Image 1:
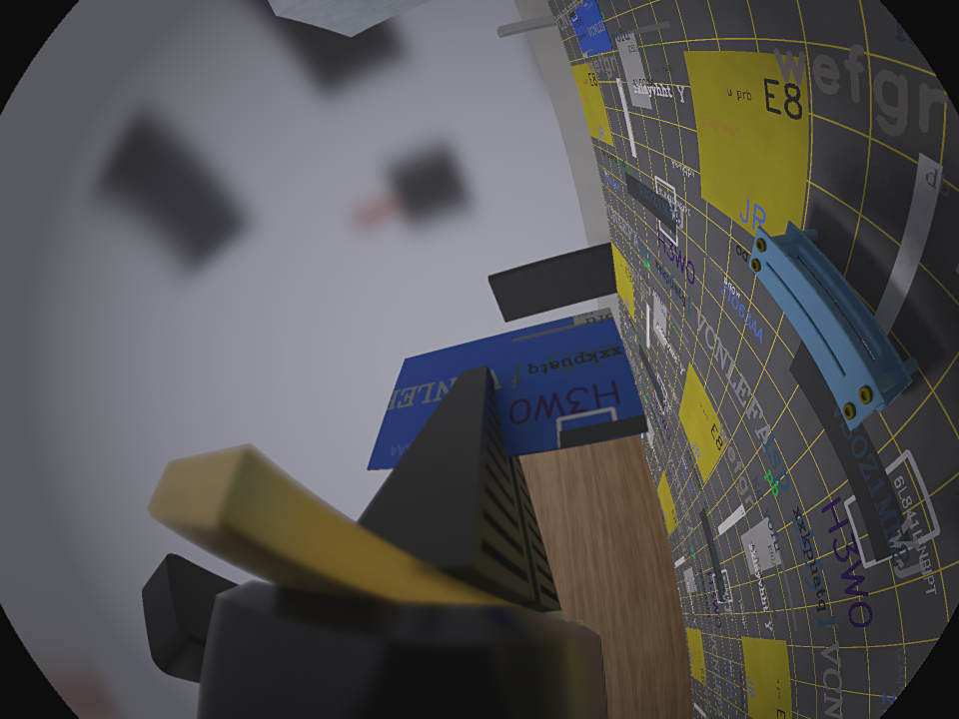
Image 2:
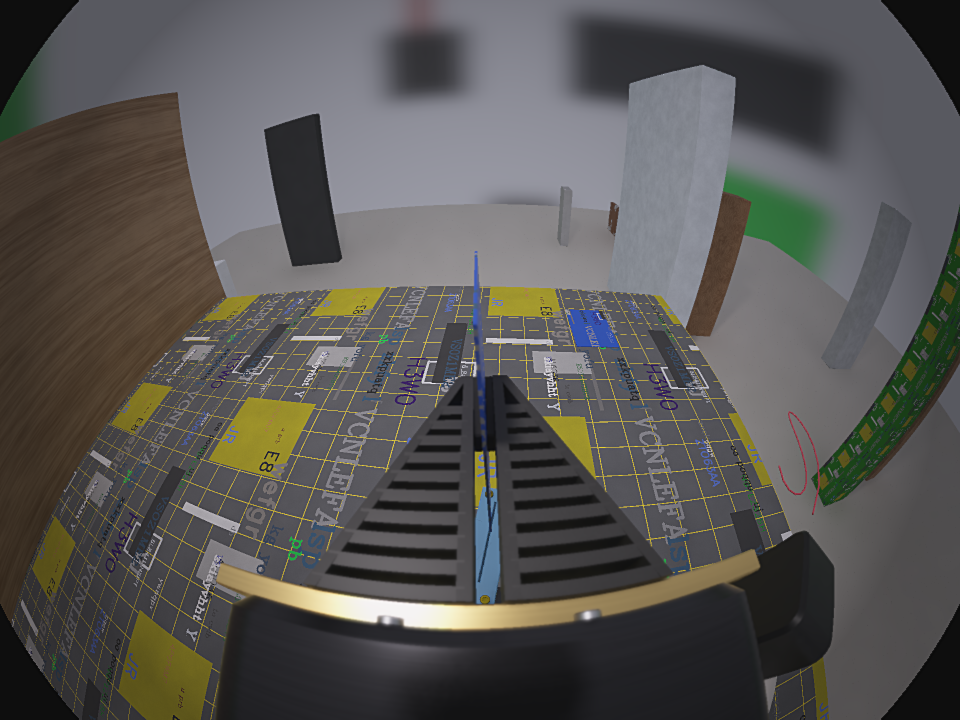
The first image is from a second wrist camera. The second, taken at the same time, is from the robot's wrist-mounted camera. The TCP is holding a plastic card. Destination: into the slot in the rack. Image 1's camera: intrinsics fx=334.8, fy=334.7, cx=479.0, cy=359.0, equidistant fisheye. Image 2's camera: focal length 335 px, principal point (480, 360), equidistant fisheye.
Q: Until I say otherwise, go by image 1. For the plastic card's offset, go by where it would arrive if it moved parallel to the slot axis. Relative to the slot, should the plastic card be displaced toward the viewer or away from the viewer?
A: Toward the viewer
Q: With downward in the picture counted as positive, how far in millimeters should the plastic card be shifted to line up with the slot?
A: +2 mm
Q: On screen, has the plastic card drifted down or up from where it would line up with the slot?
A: Up
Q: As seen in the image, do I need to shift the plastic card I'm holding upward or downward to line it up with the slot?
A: downward
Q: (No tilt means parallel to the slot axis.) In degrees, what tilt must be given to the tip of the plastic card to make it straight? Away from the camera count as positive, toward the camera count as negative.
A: +5°
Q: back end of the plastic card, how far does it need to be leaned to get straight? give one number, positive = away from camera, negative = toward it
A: -5°
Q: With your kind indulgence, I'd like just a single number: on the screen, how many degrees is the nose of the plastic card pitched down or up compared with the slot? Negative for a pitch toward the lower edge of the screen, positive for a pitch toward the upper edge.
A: -2°
